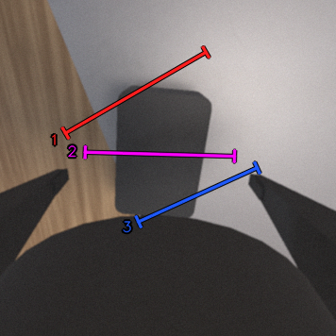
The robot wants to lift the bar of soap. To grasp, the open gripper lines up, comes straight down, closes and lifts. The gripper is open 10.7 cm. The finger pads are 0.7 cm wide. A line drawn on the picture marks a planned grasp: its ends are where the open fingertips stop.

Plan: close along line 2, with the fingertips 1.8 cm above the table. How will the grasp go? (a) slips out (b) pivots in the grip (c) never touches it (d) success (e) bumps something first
d
